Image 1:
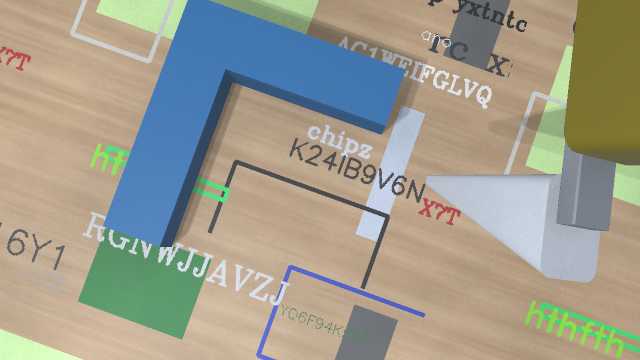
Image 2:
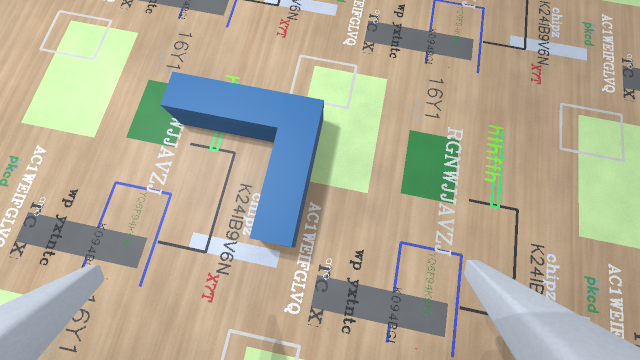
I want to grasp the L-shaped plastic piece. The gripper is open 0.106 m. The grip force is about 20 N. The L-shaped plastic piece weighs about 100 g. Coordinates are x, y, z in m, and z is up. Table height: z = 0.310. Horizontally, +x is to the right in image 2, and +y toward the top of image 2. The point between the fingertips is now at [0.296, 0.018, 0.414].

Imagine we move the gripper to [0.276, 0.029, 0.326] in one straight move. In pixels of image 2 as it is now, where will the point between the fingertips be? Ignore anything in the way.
[268, 240]

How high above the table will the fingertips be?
0.016 m

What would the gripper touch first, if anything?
Nothing
